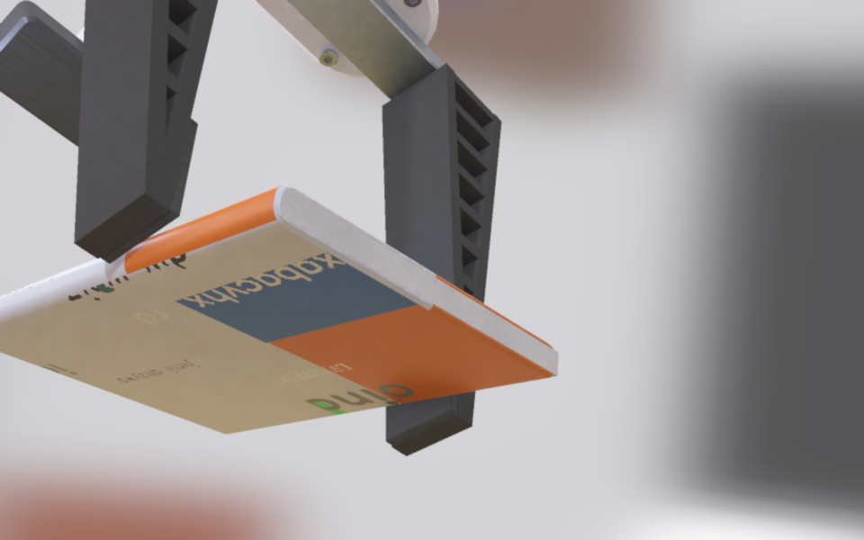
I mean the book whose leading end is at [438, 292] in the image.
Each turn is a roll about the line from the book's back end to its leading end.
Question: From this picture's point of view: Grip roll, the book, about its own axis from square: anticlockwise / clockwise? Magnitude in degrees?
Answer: 8° anticlockwise

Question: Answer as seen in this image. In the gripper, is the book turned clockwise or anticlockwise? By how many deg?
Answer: 8° anticlockwise
